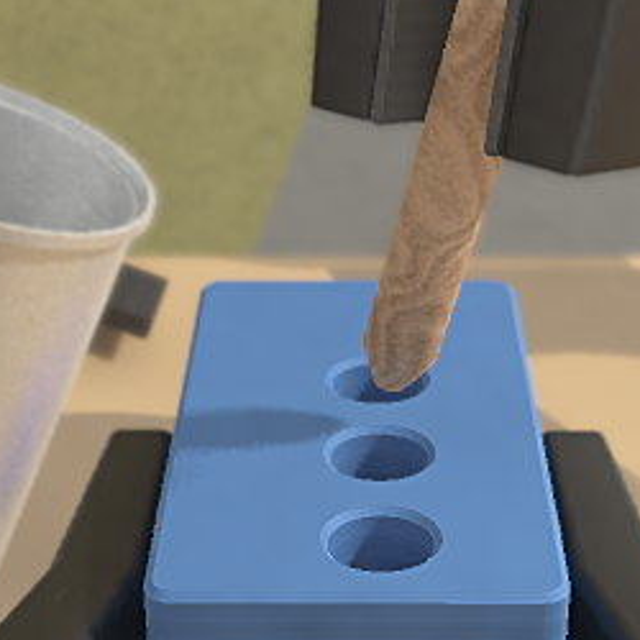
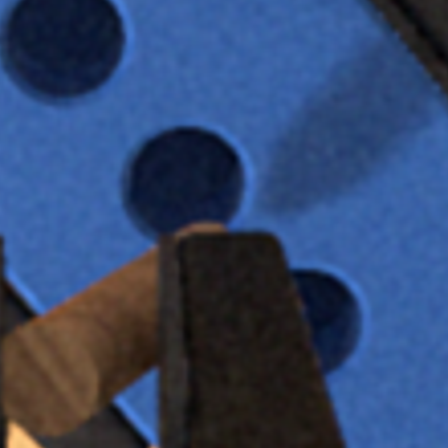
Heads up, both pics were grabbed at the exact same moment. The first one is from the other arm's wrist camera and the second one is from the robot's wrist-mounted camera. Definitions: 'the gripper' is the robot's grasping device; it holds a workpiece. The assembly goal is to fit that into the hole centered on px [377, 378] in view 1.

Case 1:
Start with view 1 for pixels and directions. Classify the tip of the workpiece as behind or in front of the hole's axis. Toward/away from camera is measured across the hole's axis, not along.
In front

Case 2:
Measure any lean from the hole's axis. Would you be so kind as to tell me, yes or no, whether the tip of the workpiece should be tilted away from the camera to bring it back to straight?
No

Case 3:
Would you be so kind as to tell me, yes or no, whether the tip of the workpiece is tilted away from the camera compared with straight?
Yes
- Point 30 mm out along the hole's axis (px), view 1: (380, 93)
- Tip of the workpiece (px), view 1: (390, 380)

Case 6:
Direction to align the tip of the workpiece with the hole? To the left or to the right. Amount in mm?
1 mm left
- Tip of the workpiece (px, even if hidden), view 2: (222, 259)
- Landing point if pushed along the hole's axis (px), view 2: (219, 244)
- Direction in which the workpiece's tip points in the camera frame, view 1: [-0.21, 0.69, 0.69]
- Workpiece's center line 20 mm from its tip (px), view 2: (148, 309)
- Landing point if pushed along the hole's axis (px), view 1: (389, 424)
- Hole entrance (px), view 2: (305, 326)
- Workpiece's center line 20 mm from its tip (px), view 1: (440, 215)
